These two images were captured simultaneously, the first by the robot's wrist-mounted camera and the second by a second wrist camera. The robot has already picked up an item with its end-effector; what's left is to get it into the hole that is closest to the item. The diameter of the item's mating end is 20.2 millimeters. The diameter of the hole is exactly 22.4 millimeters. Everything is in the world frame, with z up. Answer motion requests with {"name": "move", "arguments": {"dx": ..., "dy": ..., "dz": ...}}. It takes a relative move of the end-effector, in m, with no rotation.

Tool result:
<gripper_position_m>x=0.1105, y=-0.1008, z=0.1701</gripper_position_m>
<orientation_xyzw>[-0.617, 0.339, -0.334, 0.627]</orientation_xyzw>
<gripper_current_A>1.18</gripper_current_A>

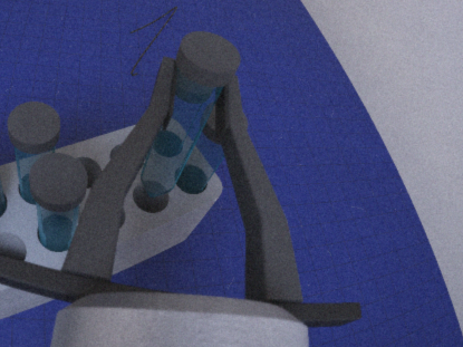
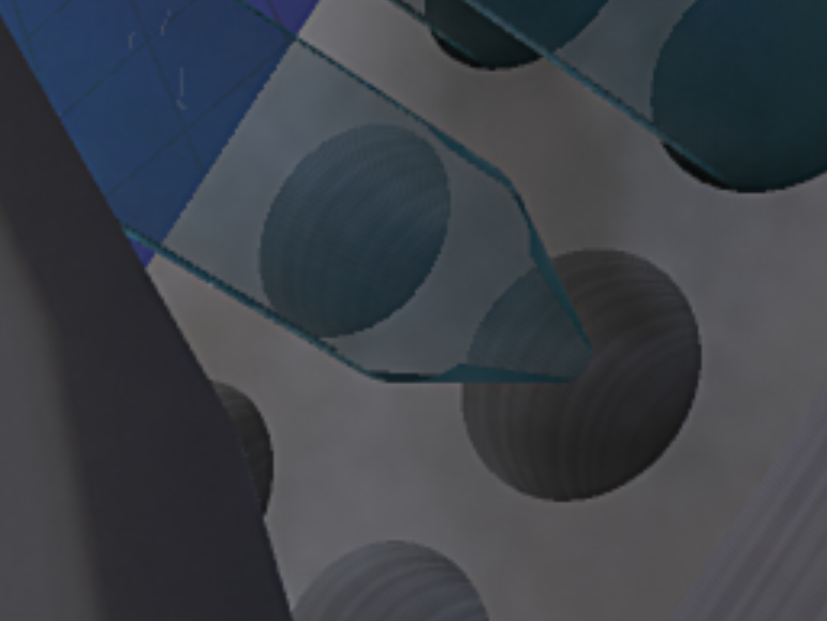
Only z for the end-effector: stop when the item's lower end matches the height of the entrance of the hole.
{"name": "move", "arguments": {"dx": 0.0000, "dy": 0.0000, "dz": -0.0011}}
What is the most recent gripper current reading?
1.18 A
